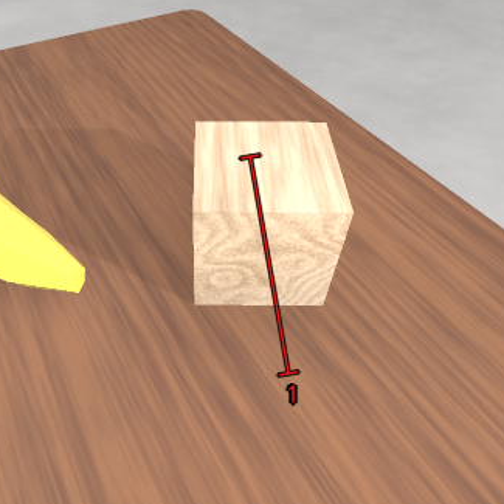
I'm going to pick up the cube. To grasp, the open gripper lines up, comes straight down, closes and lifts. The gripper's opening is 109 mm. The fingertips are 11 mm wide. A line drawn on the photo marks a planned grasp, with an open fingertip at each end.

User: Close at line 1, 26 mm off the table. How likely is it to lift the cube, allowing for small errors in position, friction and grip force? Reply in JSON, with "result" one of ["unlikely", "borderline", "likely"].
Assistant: {"result": "likely"}
